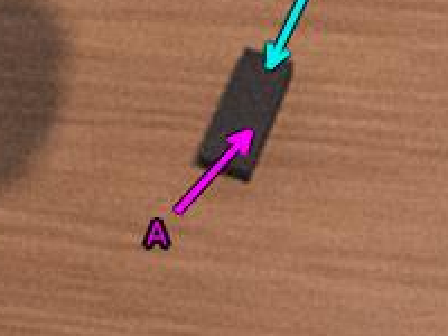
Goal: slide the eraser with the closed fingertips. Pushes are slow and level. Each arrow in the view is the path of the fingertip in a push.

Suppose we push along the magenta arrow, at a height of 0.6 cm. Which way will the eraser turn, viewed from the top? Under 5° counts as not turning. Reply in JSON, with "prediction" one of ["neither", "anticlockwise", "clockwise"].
{"prediction": "anticlockwise"}
